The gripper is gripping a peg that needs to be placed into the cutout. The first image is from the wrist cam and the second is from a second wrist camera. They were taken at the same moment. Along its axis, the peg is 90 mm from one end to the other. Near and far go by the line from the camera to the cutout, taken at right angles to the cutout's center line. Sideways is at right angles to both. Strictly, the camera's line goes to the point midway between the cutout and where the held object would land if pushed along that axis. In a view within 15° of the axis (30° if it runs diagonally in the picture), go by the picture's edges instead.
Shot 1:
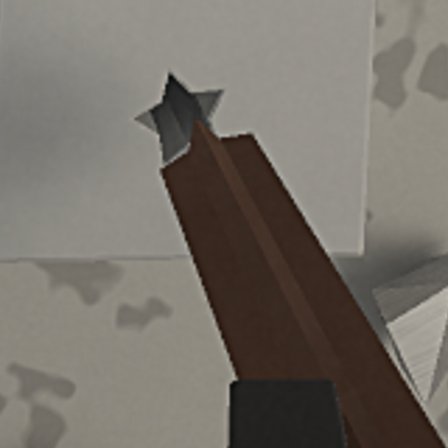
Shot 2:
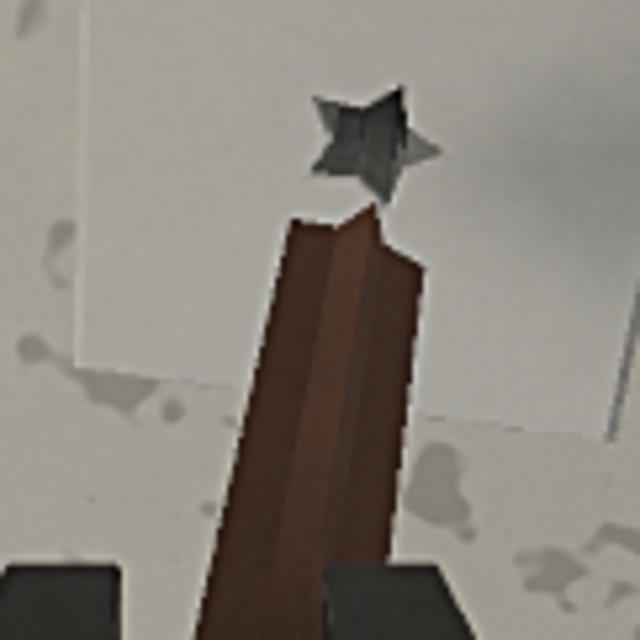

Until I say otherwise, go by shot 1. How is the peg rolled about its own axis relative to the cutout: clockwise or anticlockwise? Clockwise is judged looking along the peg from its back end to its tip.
anticlockwise
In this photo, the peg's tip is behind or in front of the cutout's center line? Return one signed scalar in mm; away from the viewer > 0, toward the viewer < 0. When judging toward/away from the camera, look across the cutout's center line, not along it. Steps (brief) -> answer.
Shot 1: tip at [211, 166], cutout at [181, 119]
Shot 2: tip at [349, 261], cutout at [372, 146]
Let g be the gap along the axis, d the offset away from shot 1's camera, and s the offset to the right in shot 1
s ≈ 0.7 mm
In shot 1 it looks 5.4 mm out along the axis: 0.4 g + 0.92 d - 0.01 s = 5.4
In shot 2 it looks 8.6 mm out along the axis: 0.49 g - 0.74 d + 0.46 s = 8.6
Solving: g = 15.6 mm, d = -0.9 mm
Final answer: -0.9
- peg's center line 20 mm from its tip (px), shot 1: [258, 264]
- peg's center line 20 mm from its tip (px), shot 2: [320, 424]
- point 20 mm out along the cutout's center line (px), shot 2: [348, 282]
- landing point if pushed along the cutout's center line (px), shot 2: [368, 157]
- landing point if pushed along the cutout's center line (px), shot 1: [184, 111]
